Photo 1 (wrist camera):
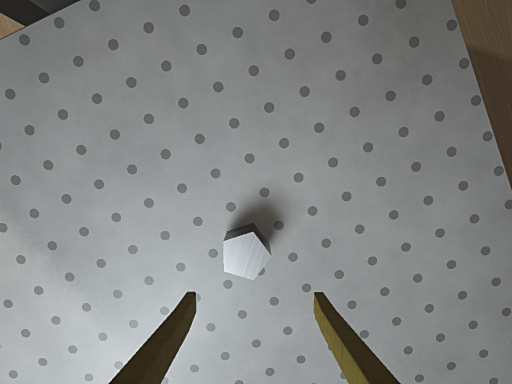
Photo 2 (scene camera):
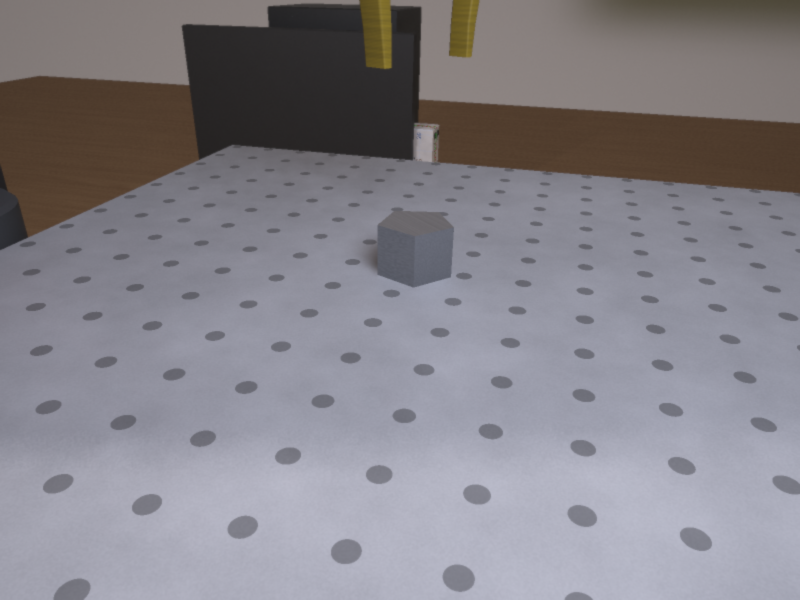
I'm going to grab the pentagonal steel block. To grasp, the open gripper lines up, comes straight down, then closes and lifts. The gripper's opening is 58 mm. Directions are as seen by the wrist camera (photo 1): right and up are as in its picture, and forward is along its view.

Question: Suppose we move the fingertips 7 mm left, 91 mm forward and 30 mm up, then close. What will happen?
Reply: A finger catches its edge, and pushes it aside.

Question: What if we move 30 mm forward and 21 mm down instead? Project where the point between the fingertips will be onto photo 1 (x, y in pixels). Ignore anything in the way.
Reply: [255, 317]
